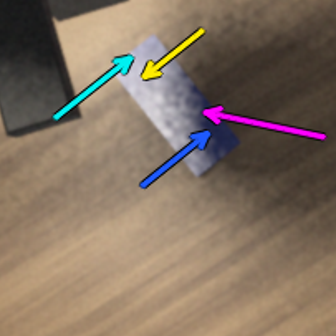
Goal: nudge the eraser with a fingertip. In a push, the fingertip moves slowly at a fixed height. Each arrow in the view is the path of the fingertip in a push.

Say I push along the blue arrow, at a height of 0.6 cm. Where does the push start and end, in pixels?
From (143, 185) to (207, 133)

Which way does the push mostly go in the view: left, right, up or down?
right

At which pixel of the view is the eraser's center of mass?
(176, 106)

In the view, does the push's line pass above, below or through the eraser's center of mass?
Below it

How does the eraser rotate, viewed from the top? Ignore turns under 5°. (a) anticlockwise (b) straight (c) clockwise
a
